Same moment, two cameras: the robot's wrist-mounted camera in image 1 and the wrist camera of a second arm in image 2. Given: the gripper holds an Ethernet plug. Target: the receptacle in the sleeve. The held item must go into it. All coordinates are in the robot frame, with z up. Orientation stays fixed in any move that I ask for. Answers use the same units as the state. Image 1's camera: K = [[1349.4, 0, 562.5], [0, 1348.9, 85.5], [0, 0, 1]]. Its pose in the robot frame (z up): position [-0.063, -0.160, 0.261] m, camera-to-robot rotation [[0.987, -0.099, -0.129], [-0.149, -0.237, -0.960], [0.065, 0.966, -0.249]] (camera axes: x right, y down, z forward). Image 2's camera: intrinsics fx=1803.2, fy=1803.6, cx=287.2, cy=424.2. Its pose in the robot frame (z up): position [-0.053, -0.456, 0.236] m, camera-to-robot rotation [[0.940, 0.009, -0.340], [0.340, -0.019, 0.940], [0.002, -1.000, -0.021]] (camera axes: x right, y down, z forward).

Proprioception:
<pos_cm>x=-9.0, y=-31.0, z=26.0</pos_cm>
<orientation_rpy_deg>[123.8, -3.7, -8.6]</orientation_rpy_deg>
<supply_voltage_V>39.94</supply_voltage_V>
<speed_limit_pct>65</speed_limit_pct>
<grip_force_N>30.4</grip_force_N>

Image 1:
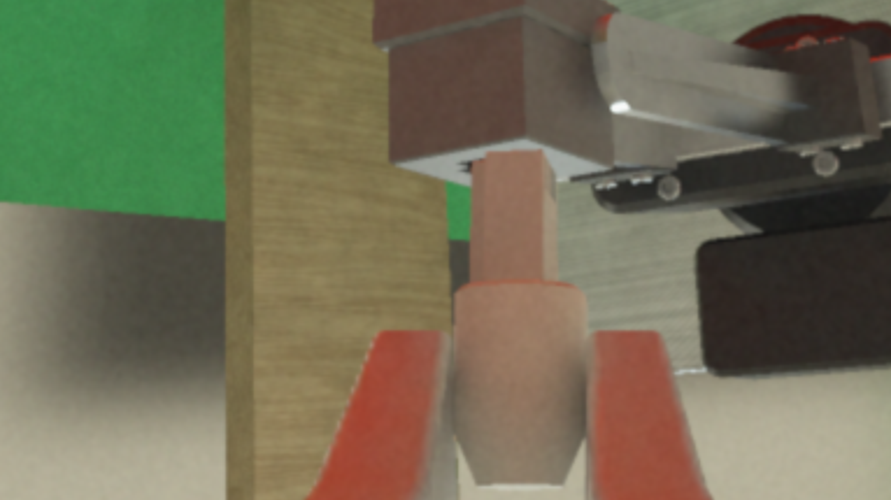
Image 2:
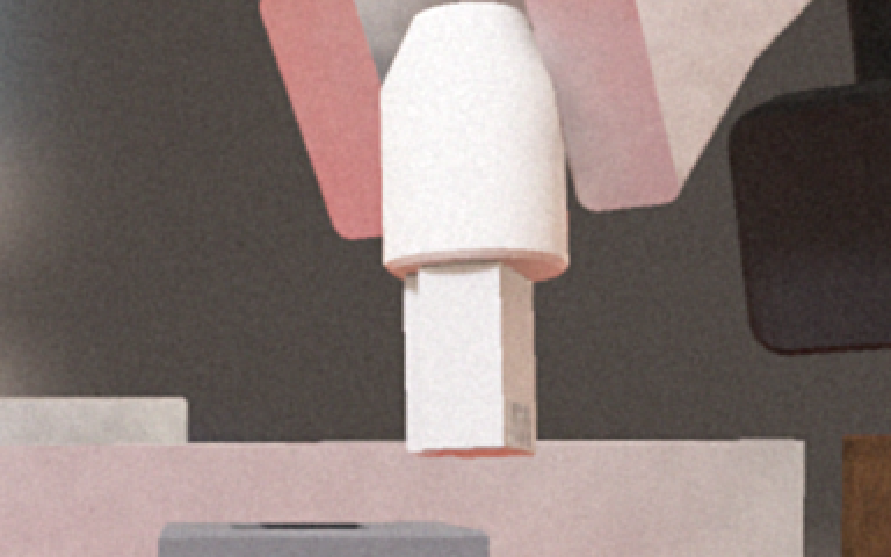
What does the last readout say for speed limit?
65%
